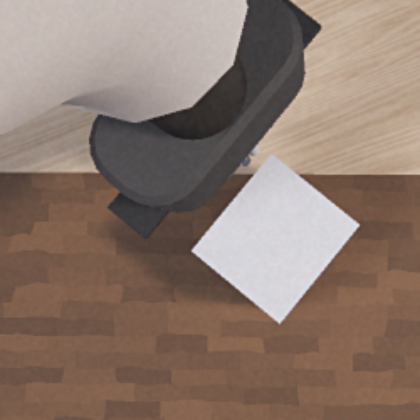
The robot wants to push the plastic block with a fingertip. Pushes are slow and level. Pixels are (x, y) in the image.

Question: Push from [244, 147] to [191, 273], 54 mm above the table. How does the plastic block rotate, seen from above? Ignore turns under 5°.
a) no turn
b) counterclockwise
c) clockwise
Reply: b

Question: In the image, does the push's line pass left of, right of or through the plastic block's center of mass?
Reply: Left of it

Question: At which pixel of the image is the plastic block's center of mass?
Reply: [280, 239]

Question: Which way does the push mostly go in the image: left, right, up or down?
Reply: down
